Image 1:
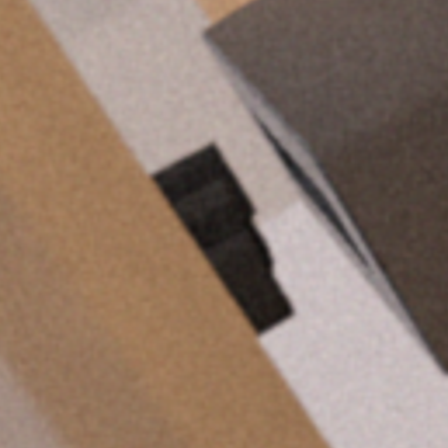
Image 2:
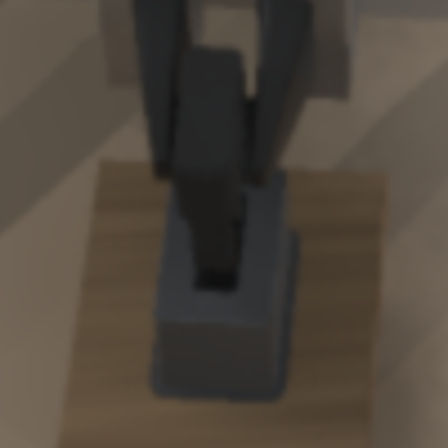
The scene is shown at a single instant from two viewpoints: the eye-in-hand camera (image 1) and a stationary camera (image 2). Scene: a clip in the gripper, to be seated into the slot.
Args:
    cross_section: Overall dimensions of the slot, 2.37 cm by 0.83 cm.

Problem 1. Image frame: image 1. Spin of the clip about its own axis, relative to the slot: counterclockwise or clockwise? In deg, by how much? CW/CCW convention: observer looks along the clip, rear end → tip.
0.0 degrees
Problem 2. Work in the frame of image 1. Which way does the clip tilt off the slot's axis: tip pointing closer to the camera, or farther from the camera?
closer
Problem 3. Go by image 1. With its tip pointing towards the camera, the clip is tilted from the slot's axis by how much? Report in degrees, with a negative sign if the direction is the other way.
6.0
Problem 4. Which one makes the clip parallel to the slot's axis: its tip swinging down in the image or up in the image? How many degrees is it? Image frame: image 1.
up, 2.7 degrees
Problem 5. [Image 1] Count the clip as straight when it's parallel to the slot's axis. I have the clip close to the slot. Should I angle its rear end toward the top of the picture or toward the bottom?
Bottom
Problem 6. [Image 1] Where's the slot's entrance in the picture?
[307, 185]
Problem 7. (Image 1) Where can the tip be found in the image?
[252, 221]
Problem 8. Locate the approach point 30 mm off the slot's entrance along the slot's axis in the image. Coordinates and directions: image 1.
[9, 371]
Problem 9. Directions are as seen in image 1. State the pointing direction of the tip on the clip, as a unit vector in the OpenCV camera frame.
[0.85, -0.51, -0.14]
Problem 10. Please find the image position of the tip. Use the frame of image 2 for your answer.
[219, 221]
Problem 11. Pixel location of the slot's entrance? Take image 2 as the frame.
[221, 240]
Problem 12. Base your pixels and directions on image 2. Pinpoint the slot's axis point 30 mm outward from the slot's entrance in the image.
[213, 137]
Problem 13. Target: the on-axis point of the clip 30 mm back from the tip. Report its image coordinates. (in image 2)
[210, 131]
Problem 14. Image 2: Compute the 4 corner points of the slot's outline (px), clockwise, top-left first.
[204, 189], [249, 191], [237, 293], [192, 291]
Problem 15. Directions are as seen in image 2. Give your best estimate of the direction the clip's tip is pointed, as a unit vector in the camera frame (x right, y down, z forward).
[-0.03, 0.51, 0.86]
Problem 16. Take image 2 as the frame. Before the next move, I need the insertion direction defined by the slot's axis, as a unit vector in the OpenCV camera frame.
[-0.03, 0.61, 0.79]
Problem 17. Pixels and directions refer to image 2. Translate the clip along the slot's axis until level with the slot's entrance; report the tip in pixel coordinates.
[221, 239]
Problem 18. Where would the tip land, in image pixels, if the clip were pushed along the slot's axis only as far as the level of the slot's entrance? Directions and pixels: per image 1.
[308, 186]
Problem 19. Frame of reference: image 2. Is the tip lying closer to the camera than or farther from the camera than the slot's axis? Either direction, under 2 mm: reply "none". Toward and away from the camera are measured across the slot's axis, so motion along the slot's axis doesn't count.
none
